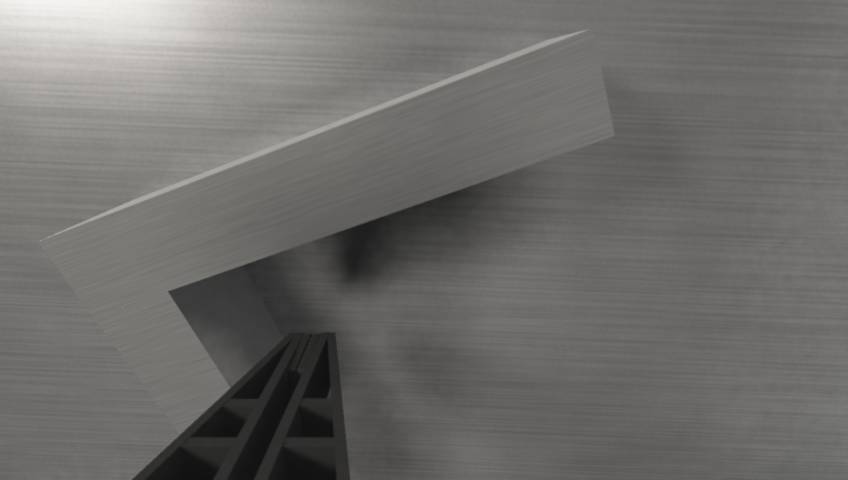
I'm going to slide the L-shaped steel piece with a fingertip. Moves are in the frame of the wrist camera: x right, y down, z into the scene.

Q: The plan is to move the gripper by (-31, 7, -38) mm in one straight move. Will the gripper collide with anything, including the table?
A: No.

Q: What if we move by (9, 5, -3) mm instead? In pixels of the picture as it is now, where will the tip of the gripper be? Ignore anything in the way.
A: (348, 378)

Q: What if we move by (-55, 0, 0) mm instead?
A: (98, 353)

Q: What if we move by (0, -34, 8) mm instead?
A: (322, 221)

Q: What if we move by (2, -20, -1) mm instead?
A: (323, 275)
